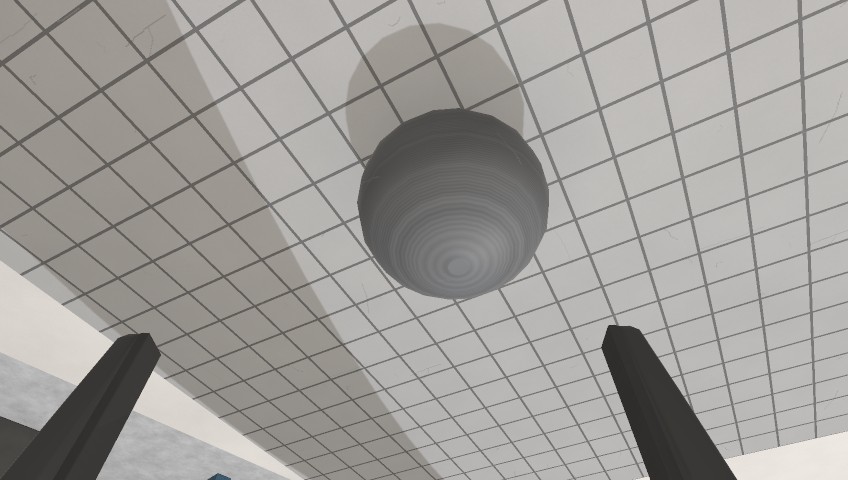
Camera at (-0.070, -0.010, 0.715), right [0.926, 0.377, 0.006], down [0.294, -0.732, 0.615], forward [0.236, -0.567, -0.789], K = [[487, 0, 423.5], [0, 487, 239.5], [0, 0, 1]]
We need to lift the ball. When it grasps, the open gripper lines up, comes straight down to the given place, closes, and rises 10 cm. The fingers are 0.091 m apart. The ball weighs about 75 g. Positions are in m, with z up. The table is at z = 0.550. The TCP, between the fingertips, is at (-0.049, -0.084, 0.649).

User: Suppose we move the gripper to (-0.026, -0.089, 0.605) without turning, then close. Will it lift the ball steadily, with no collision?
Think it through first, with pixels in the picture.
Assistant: Open fingertips: (302, 253) and (613, 248)
Their height above the table: 0.055 m
Way in: clear.
The fingers overlap it by 0.007 m from their tips.
They meet a corner or a slope.
That's too steep for friction to hold.
Answer: No
